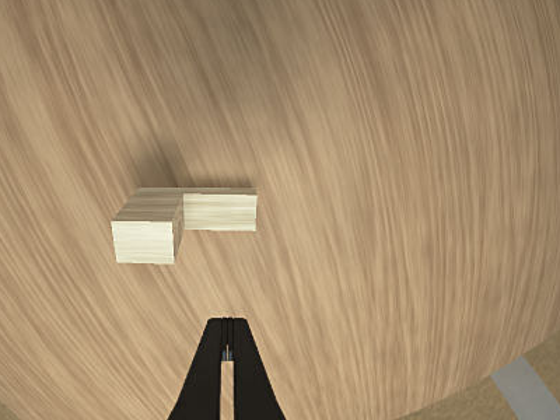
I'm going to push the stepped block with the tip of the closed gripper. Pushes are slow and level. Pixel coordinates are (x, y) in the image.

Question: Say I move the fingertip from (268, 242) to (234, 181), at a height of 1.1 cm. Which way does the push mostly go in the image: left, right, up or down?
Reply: up

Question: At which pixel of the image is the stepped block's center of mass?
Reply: (172, 217)

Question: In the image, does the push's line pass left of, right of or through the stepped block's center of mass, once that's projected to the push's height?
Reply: Right of it

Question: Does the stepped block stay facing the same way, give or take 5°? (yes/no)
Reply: no
